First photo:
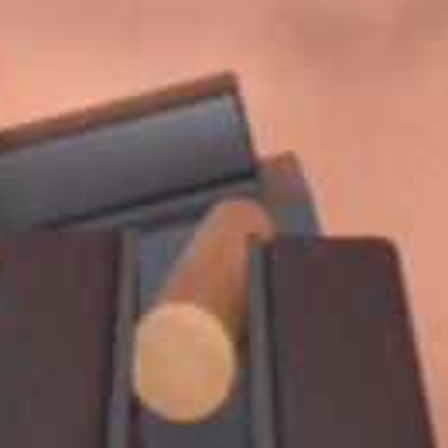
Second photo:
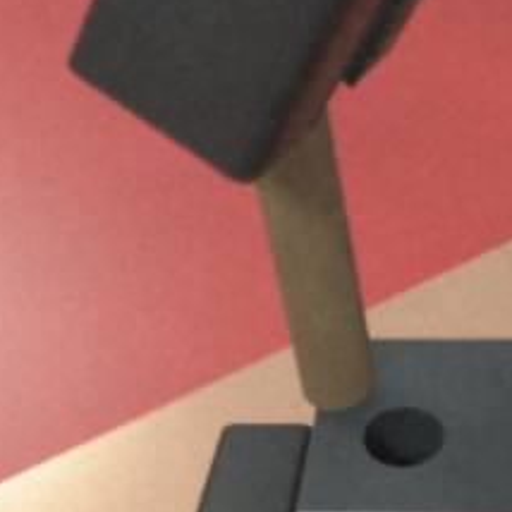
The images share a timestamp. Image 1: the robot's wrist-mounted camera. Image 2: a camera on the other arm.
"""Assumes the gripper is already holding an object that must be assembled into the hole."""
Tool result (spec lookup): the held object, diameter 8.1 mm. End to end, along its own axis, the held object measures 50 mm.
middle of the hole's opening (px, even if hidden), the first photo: (198, 312)
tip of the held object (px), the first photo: (238, 235)
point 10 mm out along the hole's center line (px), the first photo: (198, 343)
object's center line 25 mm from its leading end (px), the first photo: (215, 285)
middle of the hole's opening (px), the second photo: (403, 436)
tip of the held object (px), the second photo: (339, 381)
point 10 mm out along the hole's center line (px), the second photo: (402, 355)
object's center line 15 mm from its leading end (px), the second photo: (316, 271)
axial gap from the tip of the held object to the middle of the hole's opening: 1.3 mm
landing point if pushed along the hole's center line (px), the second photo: (339, 390)
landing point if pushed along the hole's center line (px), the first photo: (237, 232)
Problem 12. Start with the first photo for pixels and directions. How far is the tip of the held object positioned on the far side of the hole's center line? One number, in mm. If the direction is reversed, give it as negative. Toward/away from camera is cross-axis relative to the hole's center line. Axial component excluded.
-8.5
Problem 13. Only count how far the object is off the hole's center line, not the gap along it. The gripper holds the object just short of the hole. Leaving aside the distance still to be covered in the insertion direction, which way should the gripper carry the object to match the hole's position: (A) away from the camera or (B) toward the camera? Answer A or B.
A
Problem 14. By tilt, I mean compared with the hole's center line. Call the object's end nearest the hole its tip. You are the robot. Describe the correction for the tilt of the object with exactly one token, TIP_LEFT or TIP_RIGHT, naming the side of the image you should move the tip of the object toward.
TIP_LEFT
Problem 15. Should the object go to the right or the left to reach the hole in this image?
The left
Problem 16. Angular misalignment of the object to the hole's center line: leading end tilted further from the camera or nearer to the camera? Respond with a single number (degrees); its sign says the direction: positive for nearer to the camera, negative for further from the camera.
-4
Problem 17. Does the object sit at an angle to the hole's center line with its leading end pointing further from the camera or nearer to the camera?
further
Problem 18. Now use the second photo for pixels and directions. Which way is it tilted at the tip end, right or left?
right
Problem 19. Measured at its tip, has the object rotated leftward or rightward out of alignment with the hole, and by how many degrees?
Rightward, 6°
